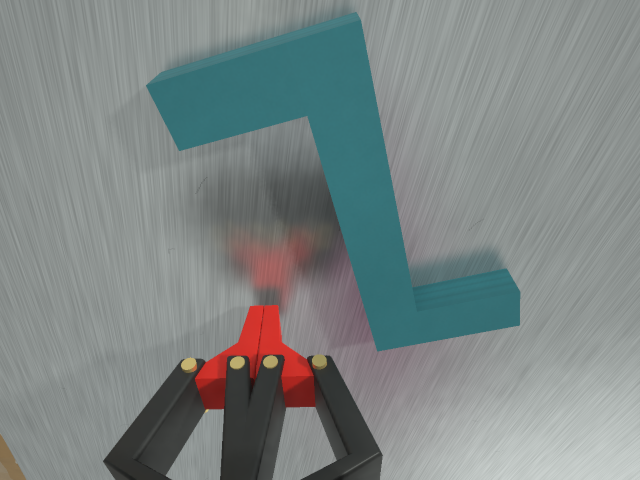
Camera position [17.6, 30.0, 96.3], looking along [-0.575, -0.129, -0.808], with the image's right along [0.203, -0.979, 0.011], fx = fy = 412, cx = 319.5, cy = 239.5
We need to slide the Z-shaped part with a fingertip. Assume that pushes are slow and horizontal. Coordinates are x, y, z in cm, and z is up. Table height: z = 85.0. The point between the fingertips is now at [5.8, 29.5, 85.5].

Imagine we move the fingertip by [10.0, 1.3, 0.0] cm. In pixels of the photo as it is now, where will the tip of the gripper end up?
[264, 25]

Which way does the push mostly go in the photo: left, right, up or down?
up

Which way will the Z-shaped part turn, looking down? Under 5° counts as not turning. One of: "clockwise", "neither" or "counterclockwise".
clockwise

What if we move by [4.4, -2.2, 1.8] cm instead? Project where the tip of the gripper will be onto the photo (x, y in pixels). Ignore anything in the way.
[357, 274]
